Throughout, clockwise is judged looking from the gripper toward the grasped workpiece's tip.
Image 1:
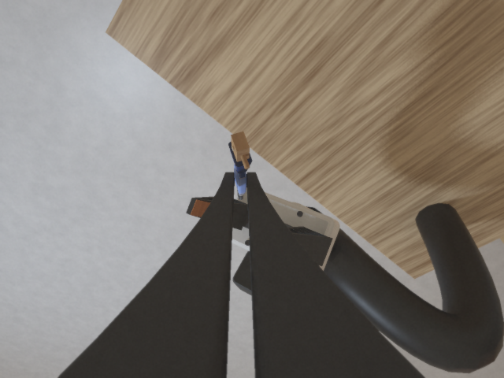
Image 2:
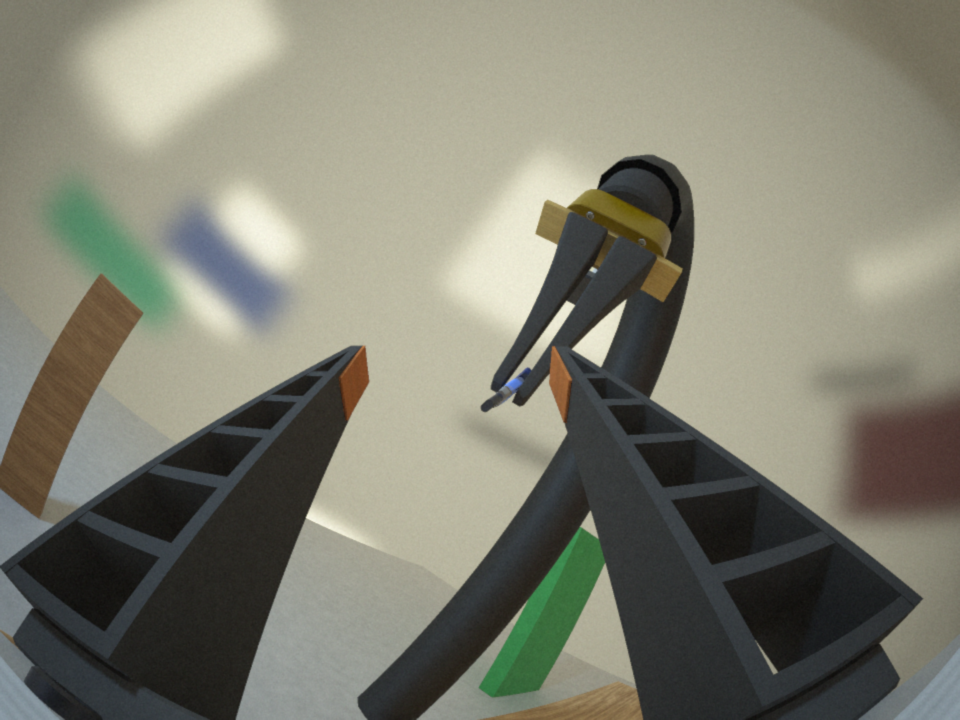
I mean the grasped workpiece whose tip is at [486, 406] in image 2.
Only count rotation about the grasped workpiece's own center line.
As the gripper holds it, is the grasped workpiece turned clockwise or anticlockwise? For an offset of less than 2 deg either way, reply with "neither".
Anticlockwise
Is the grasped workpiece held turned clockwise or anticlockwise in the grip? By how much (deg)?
Anticlockwise, 18 deg
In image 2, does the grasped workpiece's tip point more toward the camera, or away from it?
Toward
